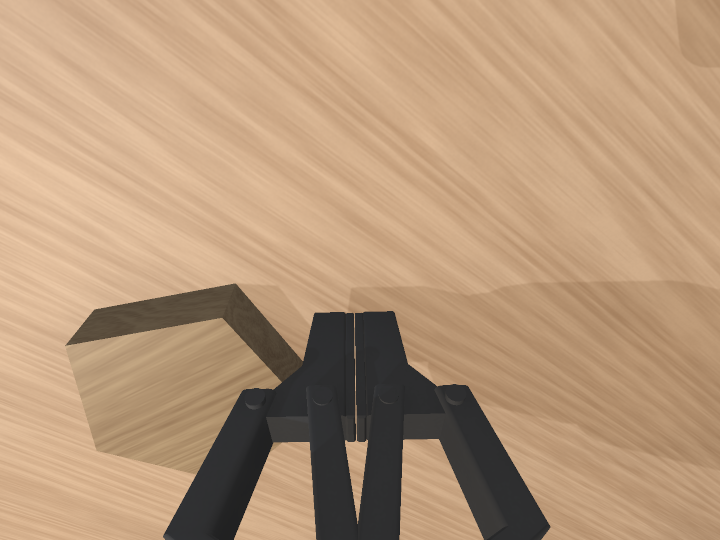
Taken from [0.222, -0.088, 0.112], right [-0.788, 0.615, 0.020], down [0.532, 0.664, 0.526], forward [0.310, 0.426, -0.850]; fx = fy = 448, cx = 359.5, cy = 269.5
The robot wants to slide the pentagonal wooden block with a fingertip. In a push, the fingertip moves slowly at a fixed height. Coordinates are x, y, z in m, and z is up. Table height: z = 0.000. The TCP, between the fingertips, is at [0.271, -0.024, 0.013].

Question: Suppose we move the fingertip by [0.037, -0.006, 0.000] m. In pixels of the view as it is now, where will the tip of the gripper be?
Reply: [245, 373]

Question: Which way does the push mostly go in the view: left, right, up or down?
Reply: left

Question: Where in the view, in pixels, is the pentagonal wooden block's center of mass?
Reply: [196, 388]

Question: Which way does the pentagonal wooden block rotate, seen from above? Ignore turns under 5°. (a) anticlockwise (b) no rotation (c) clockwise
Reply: b

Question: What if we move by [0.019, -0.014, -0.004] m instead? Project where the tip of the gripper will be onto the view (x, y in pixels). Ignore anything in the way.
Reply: [271, 320]

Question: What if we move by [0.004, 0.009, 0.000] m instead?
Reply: [362, 351]

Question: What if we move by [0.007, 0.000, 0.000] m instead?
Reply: [335, 337]
